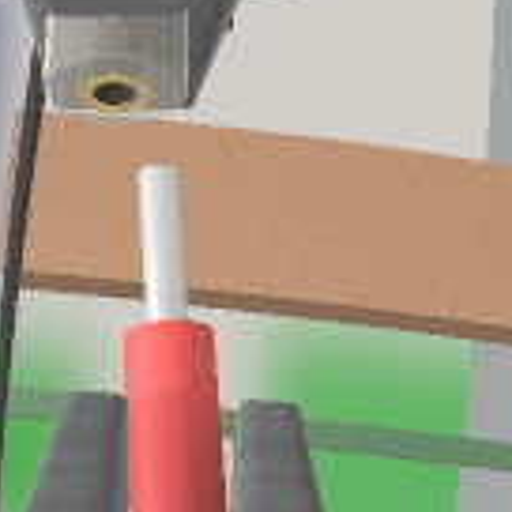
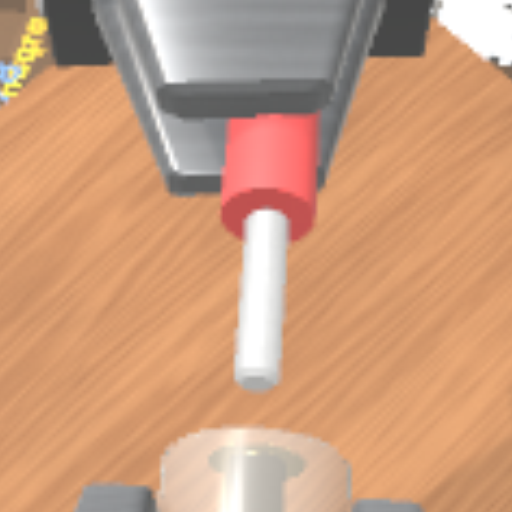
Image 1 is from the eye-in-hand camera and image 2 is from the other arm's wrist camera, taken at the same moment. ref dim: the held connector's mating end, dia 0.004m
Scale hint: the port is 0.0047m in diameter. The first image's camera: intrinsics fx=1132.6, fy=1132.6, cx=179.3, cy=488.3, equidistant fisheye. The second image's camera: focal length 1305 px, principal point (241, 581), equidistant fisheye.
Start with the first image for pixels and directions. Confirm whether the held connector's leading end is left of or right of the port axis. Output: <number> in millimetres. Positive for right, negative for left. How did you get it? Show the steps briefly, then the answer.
Tip at (157, 168), port at (114, 93)
Gap along the axis ≈ 9.3 mm
Pushed straight in, it lands at (159, 91)
Its miss has a component of 44.3 px right
Scale that way ≈ 9.56 px/mm
Offset = 44.3 / 9.56 = 4.6 mm
Final answer: 4.6

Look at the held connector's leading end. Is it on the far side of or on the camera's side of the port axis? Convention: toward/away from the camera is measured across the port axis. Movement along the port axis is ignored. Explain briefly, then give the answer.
The first image: tip at (157, 168), port at (114, 93)
The second image: tip at (256, 383), port at (256, 463)
Let g be the gap along the axis, d the offset away from the first image's camera, and s the offset to the right in the first image
s ≈ 4.6 mm
In the first image it looks 7.5 mm out along the axis: 0.86 g + 0.52 d - 0.01 s = 7.5
In the second image it looks -0.5 mm across the axis (right is positive): 1.0 d + 0.08 s = -0.5
Solving: g = 9.3 mm, d = -0.9 mm
Final answer: camera's side

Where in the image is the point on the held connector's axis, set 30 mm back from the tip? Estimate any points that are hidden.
(175, 456)

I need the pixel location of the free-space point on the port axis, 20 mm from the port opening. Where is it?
(107, 267)

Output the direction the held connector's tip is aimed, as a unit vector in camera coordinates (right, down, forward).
[-0.06, -0.98, 0.19]

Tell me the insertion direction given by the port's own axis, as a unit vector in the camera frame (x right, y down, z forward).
[0.01, -0.98, 0.19]

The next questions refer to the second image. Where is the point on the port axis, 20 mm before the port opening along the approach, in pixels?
(270, 249)

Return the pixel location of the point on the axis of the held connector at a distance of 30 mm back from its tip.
(274, 121)

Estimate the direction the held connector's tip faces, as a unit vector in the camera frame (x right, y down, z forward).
[-0.06, 0.93, -0.36]

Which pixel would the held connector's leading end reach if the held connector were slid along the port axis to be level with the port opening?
(249, 484)
